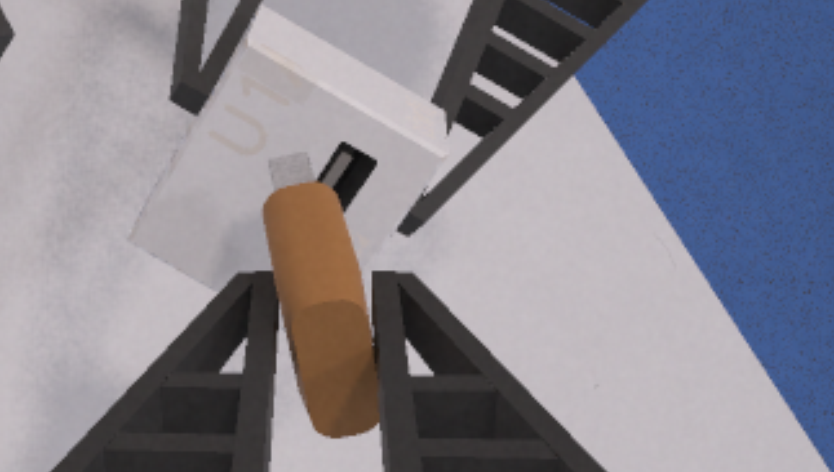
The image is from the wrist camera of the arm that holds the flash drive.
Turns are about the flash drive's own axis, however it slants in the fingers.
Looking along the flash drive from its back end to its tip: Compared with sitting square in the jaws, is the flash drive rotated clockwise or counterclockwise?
Counterclockwise
